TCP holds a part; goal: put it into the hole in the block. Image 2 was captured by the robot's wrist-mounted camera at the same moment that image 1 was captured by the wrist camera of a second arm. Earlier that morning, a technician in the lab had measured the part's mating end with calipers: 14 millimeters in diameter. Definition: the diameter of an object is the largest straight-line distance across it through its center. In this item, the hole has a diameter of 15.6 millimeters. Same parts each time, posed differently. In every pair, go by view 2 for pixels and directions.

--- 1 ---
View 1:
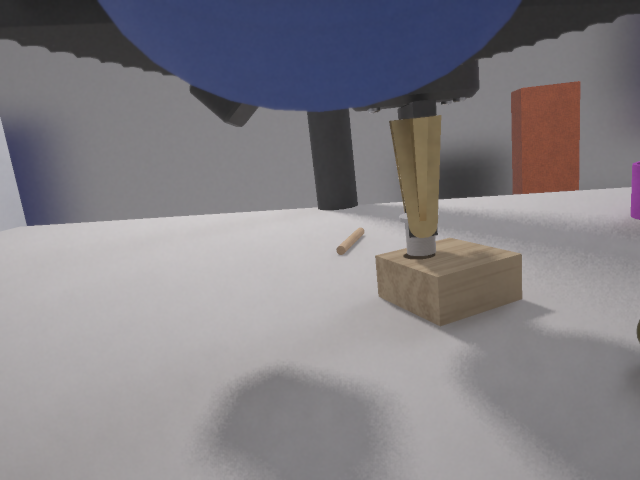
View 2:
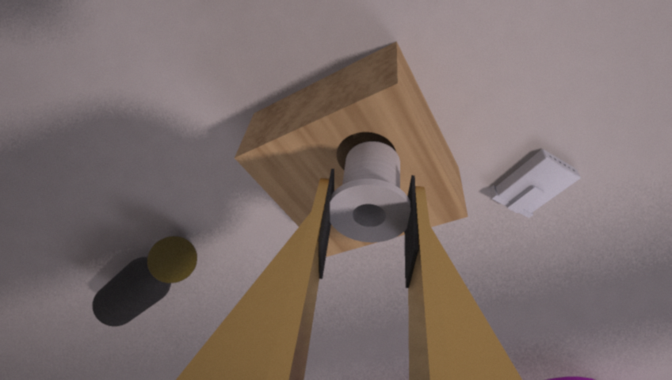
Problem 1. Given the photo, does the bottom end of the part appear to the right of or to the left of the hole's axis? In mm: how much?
Right, 1.8 mm
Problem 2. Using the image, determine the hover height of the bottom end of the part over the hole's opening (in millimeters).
1.0 mm

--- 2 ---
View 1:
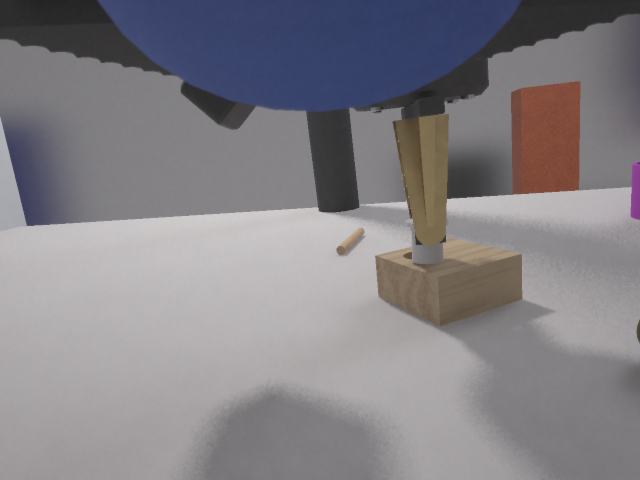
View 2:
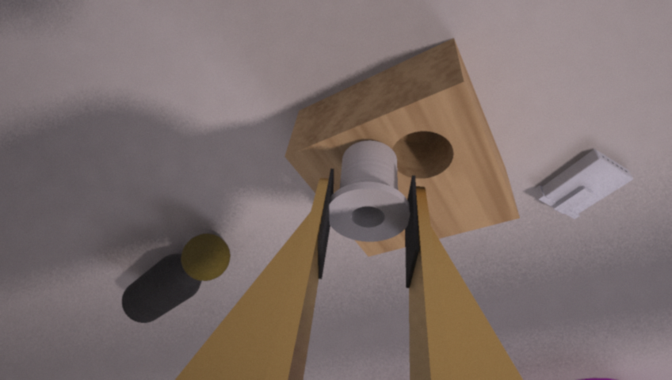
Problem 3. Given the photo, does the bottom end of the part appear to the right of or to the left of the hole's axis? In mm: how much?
Left, 13.2 mm
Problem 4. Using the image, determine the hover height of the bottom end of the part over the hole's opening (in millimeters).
0.8 mm

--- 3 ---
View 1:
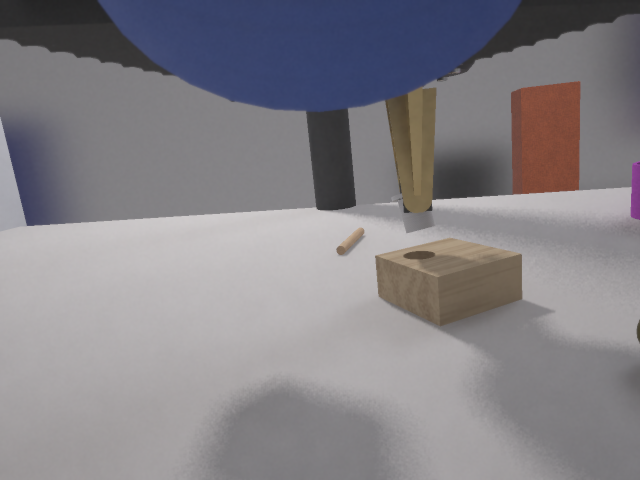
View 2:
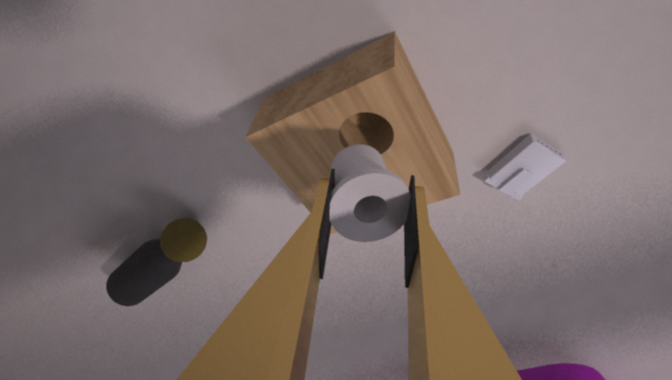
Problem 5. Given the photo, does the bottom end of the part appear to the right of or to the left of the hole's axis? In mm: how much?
Left, 1.5 mm
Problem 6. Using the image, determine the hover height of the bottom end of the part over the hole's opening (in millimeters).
12.9 mm

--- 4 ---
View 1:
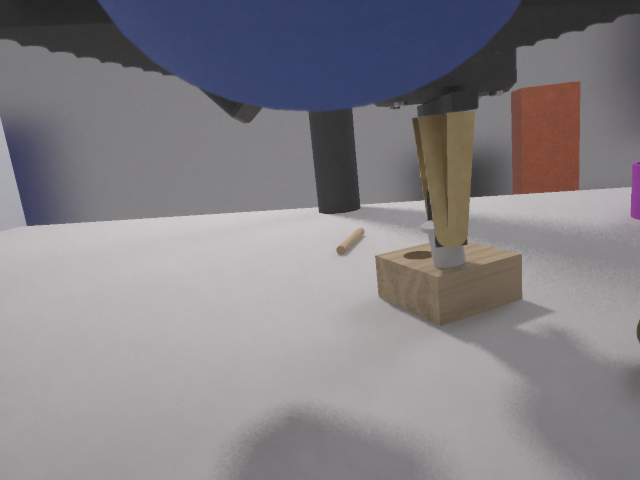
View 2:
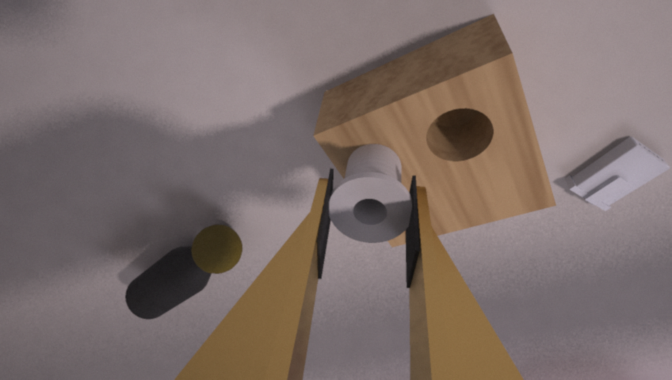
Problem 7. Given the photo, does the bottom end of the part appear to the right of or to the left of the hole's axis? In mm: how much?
Left, 21.3 mm
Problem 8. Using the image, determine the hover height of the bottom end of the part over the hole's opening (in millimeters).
1.0 mm

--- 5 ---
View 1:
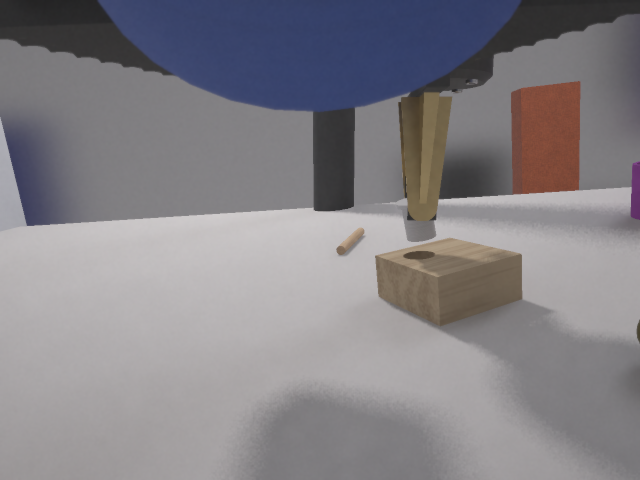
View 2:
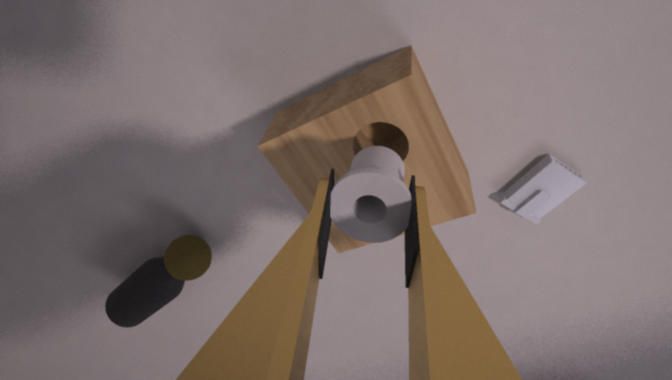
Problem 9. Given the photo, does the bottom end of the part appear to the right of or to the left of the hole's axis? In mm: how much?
Left, 0.1 mm
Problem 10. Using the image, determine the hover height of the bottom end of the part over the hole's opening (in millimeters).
8.8 mm
